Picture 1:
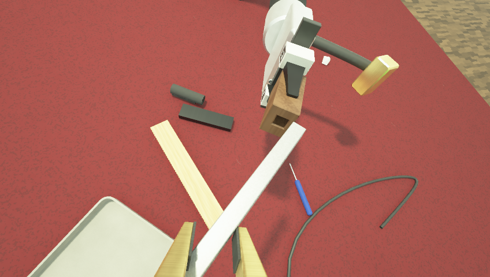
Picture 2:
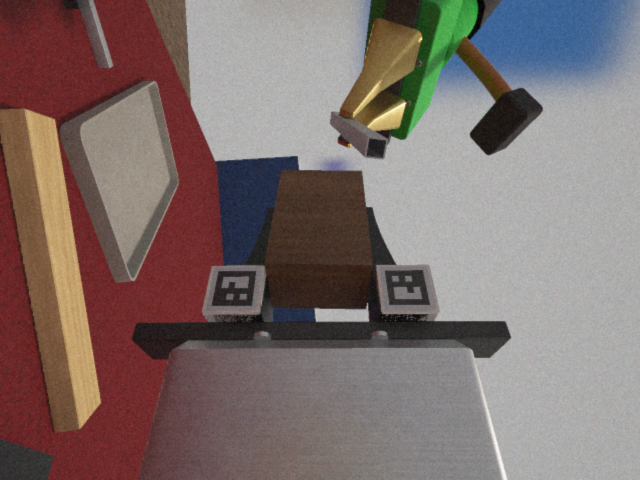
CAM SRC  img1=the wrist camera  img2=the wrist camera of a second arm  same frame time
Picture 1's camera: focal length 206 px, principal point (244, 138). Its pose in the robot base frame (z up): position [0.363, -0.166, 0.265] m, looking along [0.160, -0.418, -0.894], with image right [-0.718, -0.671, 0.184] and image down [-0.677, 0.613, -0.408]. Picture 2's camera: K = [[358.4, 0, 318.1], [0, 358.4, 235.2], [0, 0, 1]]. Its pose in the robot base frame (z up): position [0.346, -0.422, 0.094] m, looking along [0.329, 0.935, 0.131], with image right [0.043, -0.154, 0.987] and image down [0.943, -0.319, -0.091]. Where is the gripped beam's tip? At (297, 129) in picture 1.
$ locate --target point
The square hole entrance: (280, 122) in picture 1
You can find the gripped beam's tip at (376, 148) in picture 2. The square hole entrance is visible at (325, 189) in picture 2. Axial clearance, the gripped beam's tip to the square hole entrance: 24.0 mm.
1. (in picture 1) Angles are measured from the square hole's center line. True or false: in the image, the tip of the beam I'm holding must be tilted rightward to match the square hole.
False
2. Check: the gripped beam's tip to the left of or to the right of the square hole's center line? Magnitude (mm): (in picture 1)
Right, 13.6 mm
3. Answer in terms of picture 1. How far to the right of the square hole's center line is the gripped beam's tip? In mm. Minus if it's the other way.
+13.6
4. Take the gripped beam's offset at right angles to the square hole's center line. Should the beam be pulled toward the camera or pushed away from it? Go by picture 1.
pushed
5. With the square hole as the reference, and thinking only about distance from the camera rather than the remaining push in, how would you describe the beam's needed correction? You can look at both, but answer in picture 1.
Further from the camera
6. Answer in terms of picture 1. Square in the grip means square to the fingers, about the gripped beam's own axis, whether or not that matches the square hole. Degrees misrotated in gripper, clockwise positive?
-10.9°
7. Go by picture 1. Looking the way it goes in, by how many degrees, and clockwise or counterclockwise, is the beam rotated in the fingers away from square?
It's rotated 10.9° counterclockwise away from square.
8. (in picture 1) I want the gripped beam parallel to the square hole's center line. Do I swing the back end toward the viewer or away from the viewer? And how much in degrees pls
Toward, 1.9°
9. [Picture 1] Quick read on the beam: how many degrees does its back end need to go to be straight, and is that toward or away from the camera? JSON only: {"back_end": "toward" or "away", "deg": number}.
{"back_end": "toward", "deg": 1.9}
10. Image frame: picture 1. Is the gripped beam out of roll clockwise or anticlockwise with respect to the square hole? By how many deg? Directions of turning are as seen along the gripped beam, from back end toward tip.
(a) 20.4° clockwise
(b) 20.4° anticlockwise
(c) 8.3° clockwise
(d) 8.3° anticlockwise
d
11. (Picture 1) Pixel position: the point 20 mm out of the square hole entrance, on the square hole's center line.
(276, 140)
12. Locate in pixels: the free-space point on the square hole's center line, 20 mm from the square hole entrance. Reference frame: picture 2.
(325, 164)
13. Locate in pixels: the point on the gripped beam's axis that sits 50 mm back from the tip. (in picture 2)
(355, 132)
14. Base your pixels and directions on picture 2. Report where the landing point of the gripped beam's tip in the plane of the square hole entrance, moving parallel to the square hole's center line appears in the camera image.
(381, 176)
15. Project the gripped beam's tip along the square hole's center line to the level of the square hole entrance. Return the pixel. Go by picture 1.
(301, 106)
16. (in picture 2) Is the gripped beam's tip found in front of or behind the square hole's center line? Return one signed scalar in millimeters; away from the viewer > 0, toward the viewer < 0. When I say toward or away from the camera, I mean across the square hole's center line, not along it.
-3.8
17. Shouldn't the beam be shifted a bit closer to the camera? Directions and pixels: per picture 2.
No
